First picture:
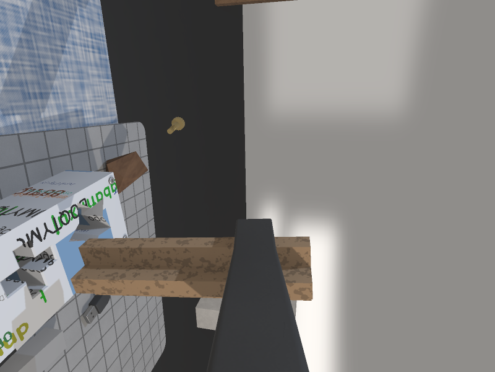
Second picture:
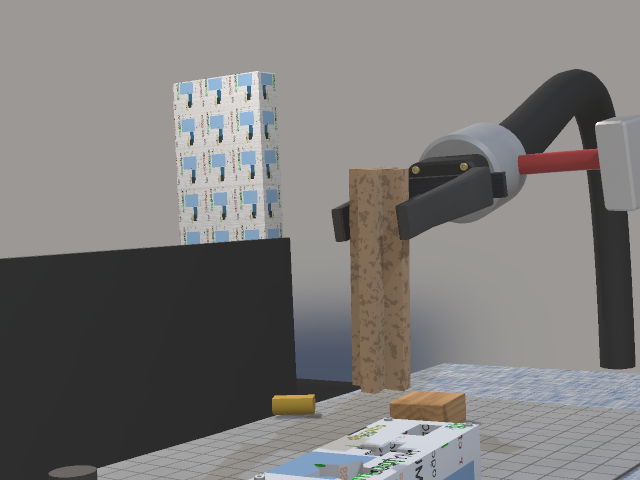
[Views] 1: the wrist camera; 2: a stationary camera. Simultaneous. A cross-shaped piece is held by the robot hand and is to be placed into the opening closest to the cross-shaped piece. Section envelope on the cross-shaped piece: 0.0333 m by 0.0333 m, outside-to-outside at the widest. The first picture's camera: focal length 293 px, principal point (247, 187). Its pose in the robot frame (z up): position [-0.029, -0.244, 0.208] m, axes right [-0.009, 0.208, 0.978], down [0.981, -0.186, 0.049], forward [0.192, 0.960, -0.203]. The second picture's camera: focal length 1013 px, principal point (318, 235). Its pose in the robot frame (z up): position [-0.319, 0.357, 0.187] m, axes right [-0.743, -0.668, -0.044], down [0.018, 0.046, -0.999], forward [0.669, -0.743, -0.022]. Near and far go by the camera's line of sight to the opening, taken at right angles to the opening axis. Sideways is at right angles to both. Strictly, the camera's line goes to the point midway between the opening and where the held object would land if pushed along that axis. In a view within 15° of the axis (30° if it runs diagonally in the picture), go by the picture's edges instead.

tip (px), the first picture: (92, 266)
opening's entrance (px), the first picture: (31, 269)
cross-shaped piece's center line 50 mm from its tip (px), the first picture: (171, 267)
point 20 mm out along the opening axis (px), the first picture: (59, 273)
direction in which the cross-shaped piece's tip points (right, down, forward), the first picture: [-0.99, 0.04, 0.17]
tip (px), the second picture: (381, 386)
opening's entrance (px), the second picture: (385, 448)
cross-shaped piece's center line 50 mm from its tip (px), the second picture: (380, 301)
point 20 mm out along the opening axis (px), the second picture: (383, 415)
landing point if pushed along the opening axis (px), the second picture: (384, 451)
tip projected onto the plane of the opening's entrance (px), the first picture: (38, 260)
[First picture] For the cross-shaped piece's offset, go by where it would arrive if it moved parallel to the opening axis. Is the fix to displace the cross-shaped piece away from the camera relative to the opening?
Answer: No
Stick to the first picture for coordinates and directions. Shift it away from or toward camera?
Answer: Toward
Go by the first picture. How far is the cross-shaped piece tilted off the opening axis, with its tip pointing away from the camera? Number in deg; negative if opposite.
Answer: -0.2
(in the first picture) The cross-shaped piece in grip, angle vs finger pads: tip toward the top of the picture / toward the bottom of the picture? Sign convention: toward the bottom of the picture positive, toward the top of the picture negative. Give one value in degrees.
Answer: 4.0
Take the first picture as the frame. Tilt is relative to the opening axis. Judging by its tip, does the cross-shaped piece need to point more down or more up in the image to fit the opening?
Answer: up
